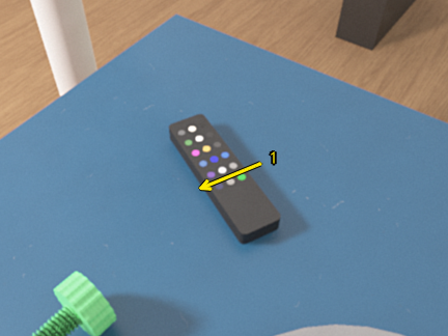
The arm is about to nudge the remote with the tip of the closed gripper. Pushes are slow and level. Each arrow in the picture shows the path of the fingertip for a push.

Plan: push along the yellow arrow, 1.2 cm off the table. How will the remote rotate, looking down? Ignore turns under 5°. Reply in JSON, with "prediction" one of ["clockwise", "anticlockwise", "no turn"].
{"prediction": "clockwise"}
